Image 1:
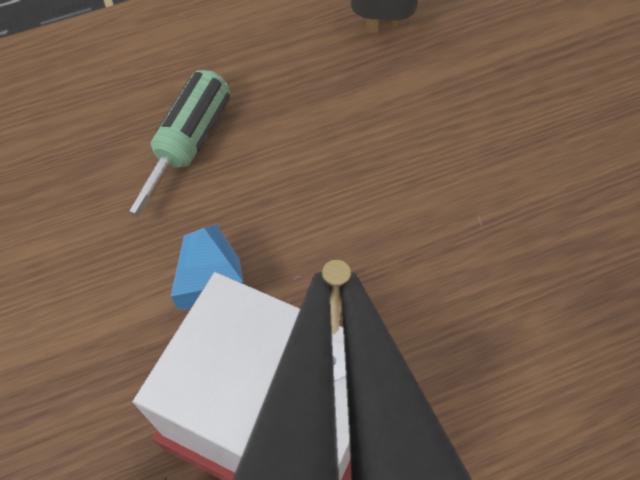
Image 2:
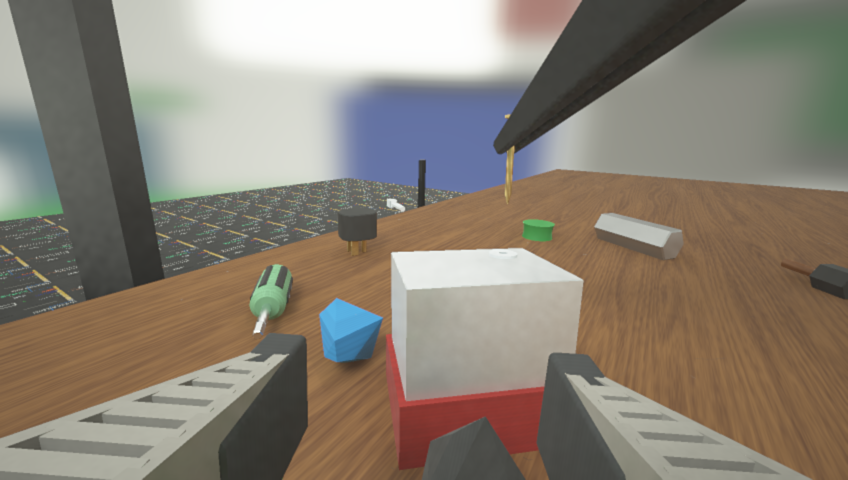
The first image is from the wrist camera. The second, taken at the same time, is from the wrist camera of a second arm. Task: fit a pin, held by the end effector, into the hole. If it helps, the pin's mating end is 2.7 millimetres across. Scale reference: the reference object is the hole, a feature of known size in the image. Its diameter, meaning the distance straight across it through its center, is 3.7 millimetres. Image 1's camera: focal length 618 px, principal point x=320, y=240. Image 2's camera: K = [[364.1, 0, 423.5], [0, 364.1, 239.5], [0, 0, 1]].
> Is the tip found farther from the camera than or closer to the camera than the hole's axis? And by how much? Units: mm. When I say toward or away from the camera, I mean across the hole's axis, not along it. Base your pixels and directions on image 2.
0.2 mm farther
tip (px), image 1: x=333, y=334
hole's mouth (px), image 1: x=330, y=360
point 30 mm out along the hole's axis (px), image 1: x=332, y=319
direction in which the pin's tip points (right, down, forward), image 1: [0.00, 0.52, 0.86]
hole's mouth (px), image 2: x=503, y=252
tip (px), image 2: x=507, y=204
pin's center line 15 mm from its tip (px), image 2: x=509, y=166
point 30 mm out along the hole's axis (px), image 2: x=507, y=181
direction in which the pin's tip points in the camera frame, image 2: [-0.01, 0.98, 0.21]
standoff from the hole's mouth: 20.7 mm
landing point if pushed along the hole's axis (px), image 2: x=504, y=252
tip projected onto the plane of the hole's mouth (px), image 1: x=332, y=361
